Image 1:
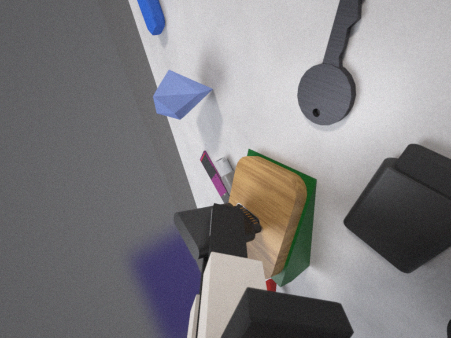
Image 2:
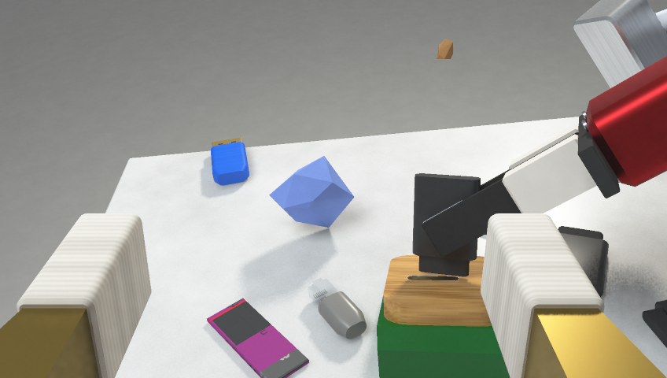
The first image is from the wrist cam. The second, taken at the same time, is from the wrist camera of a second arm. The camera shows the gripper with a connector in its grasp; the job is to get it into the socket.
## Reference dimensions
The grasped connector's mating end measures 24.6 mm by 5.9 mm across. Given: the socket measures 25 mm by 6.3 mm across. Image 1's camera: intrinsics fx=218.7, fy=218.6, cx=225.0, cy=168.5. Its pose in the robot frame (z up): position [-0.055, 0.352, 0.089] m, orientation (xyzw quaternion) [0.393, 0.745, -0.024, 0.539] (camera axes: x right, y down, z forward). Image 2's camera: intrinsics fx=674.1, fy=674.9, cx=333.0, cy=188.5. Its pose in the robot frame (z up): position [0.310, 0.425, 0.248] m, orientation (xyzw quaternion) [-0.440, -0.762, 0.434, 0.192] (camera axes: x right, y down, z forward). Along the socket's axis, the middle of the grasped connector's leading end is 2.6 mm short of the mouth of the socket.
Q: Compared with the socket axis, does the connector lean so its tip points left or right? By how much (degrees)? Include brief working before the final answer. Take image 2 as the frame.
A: Tip at (443, 272)
30 mm back along its center line: (445, 213)
If it were straight, that would be at (443, 213)
The difference has a component of 2.6 px right
At about 2.1 px/mm, that's 2.6 / 2.1 = 1.2 mm
Its tail end leans asin(1.2 / 30) = 2° that way, so its tip points left
Answer: left, 2°
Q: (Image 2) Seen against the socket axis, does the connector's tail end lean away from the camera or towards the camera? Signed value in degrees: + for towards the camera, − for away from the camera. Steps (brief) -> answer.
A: Tip at (443, 272)
30 mm back along its center line: (445, 213)
If it were straight, that would be at (443, 213)
The difference has a component of 0.0 px towards the camera
At about 0.48 px/mm, that's 0.0 / 0.48 = 0.0 mm
Its tail end leans asin(0.0 / 30) = 0° that way
Answer: 0
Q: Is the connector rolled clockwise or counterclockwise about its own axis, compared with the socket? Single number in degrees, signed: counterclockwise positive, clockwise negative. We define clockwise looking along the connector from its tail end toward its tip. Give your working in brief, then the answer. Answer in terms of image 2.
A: Across its tip, its midline runs from (419, 269) to (468, 275)
Matched to the socket, that would run from (418, 271) to (468, 274)
So it's rolled about 11° clockwise
Answer: -11
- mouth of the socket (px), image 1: (247, 214)
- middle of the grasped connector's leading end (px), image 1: (249, 217)
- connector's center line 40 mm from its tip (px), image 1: (198, 231)
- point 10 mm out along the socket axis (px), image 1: (236, 216)
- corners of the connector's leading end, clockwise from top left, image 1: (240, 203), (262, 227), (259, 234), (237, 209)
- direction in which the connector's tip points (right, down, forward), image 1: [0.79, -0.05, 0.61]
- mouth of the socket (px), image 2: (432, 278)
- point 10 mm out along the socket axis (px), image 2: (432, 258)
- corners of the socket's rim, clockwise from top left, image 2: (407, 275), (457, 276), (458, 280), (407, 279)
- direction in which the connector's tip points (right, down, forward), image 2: [-0.01, 0.98, 0.20]
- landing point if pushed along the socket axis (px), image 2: (443, 277)
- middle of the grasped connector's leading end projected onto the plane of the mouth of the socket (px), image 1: (252, 217)
